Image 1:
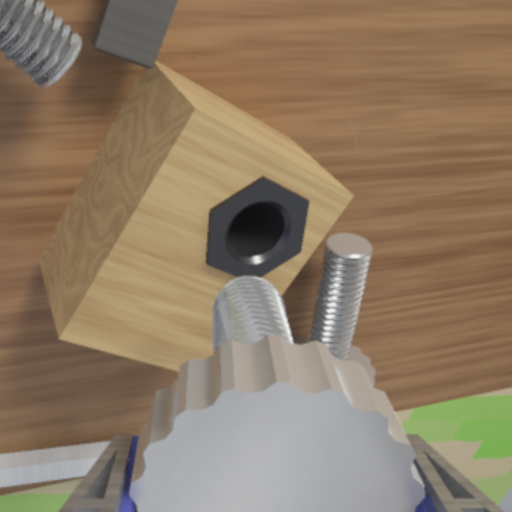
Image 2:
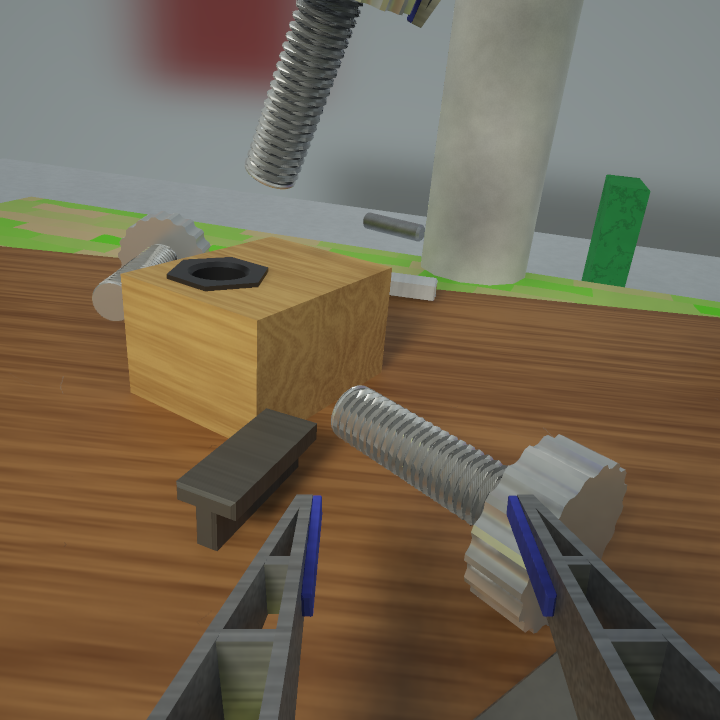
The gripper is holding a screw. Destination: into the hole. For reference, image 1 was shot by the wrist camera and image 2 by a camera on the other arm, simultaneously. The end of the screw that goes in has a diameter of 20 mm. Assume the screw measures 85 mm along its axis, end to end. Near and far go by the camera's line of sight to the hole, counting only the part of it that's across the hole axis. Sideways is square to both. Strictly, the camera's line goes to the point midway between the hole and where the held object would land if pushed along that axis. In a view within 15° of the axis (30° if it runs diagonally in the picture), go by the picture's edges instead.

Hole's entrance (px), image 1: (258, 233)
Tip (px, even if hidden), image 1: (247, 307)
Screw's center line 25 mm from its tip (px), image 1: (253, 347)
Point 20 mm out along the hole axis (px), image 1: (283, 265)
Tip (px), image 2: (269, 175)
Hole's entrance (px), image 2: (219, 270)
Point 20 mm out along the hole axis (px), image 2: (218, 219)
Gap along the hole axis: 37.9 mm
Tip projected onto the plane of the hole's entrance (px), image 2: (268, 275)
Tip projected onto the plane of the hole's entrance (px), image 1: (203, 239)
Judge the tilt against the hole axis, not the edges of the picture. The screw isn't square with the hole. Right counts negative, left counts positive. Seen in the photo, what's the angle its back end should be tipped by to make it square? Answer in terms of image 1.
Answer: -8°
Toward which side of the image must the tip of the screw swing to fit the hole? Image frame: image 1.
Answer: Left
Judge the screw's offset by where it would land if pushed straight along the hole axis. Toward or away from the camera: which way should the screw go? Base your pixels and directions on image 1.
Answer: Away from the camera
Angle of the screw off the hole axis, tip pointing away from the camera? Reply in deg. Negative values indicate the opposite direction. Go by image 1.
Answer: 23
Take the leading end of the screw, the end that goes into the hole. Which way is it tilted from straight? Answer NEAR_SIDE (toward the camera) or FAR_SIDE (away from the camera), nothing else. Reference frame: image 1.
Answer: FAR_SIDE
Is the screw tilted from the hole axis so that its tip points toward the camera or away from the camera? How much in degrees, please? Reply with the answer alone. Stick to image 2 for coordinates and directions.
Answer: Away, 18 deg
